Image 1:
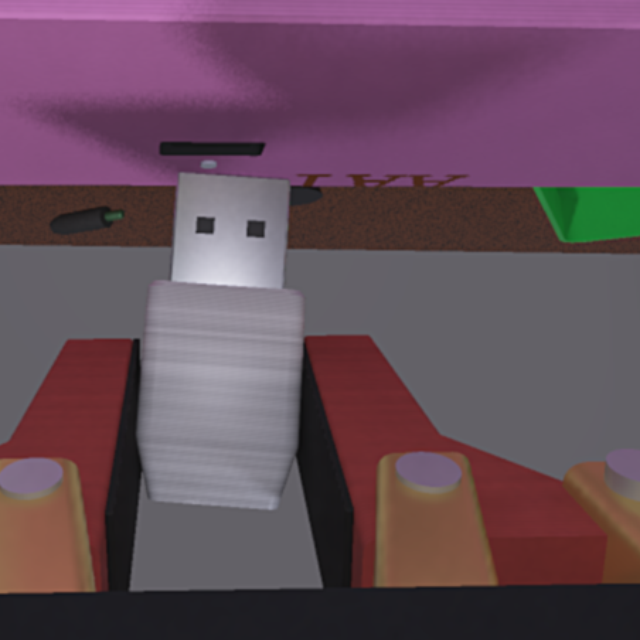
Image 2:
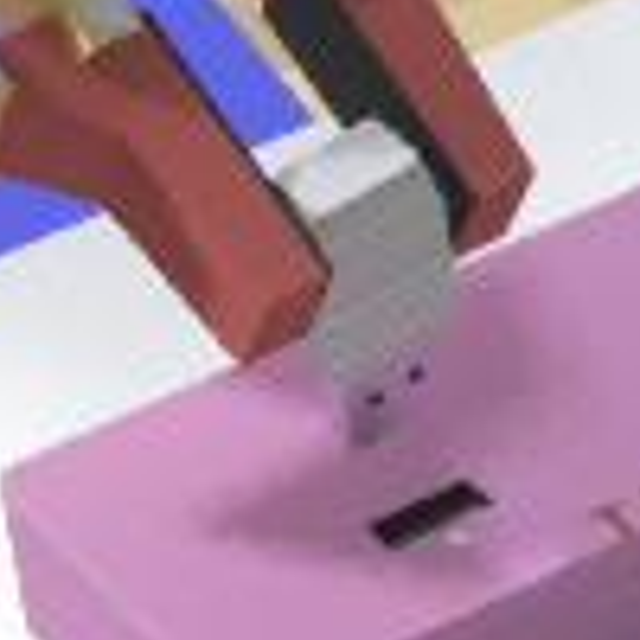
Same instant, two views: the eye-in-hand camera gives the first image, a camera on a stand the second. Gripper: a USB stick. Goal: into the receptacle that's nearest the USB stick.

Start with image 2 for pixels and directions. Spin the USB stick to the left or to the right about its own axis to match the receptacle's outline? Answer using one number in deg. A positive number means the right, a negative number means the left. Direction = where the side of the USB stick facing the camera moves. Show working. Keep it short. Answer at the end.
Across its tip, its midline runs from (341, 444) to (435, 387)
Matched to the receptacle, that would run from (339, 442) to (437, 389)
So it's rolled about 4° to the right
Answer: -4
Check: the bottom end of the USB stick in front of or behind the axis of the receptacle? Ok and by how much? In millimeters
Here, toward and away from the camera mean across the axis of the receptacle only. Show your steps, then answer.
Image 2: tip at (388, 415), receptacle at (429, 514)
Image 1: tip at (233, 178), receptacle at (211, 149)
Let g be the gap along the axis, d the offset away from image 2's camera, and s the offset to the right in image 2
s ≈ -2.8 mm
In image 2 it looks 10.1 mm out along the axis: 0.78 g + 0.63 d = 10.1
In image 1 it looks 3.3 mm out along the axis: 0.94 g - 0.27 d + 0.18 s = 3.3
Solving: g = 6.4 mm, d = 8.1 mm
Answer: 8.1 mm behind
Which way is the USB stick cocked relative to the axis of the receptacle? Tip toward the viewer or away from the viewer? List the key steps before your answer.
If it were straight, the USB stick would be seen about 52° from end-on
It's seen about 46° from end-on
Its rear end leans 52 - 46 = 6° toward the viewer, so its tip points away from the viewer
Answer: Away
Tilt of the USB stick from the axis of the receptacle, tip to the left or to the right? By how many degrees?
2 deg right
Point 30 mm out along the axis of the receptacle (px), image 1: (216, 406)
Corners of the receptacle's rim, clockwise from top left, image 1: (159, 141), (266, 142), (261, 156), (159, 155)
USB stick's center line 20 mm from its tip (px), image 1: (221, 366)
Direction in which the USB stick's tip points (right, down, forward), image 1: [0.07, -0.98, 0.19]
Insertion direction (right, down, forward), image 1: [-0.01, -0.97, 0.26]
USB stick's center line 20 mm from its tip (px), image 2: (362, 268)
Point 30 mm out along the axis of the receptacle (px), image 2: (399, 271)
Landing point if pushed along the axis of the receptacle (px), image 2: (395, 465)
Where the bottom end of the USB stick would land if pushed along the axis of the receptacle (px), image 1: (231, 123)
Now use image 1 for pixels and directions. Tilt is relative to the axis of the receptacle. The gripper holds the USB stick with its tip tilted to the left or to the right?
The tip is tilted to the right.
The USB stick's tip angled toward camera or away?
toward
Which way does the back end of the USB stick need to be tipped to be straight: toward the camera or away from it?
The back end needs to be tipped toward the camera.
